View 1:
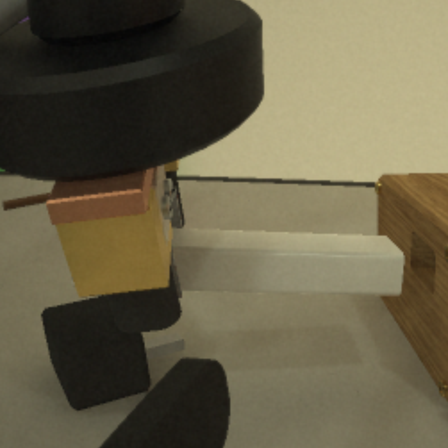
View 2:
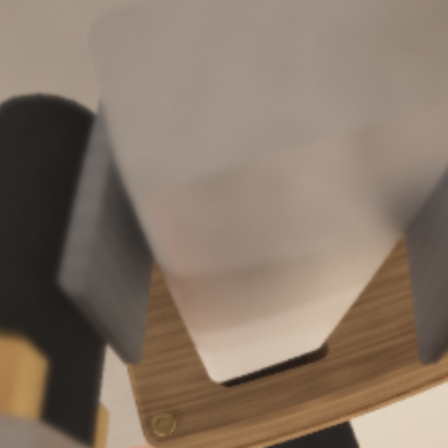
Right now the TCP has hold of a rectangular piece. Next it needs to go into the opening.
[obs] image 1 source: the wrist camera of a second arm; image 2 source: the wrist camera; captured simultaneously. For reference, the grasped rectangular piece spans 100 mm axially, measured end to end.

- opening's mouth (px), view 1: [422, 261]
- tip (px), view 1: [392, 264]
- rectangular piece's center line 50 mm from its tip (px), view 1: [236, 260]
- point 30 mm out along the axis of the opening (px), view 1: [333, 267]
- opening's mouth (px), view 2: [266, 344]
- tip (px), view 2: [259, 337]
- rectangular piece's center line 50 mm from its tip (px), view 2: [268, 273]
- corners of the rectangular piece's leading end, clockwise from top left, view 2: [192, 326], [303, 290], [325, 345], [212, 384]
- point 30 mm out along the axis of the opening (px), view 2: [267, 306]
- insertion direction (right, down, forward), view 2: [-0.03, 0.61, 0.79]
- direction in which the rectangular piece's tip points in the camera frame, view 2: [-0.06, 0.55, 0.84]
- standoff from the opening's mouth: 11 mm
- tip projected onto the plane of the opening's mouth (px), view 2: [259, 348]
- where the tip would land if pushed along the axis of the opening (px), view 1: [424, 262]

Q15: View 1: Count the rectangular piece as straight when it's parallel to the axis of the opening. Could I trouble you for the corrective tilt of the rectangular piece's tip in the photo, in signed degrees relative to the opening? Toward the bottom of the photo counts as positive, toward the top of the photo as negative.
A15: -5°

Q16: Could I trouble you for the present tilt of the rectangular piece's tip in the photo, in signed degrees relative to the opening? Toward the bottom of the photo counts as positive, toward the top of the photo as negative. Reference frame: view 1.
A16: +5°

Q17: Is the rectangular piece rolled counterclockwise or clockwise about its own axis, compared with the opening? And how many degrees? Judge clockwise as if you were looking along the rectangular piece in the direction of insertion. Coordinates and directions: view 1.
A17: counterclockwise, 3°

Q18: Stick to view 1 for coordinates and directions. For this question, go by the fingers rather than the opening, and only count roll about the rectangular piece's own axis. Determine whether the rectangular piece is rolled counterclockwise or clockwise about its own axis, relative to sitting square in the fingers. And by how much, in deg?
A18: counterclockwise, 20°

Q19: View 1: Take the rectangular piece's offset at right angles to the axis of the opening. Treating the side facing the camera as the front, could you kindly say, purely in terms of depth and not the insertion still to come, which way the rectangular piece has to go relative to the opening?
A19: Toward the back

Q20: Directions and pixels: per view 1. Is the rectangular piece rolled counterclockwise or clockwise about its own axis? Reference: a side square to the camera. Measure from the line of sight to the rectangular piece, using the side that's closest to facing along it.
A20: clockwise

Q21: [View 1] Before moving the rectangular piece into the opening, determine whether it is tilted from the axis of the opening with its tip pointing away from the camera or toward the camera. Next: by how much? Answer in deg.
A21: away, 1°
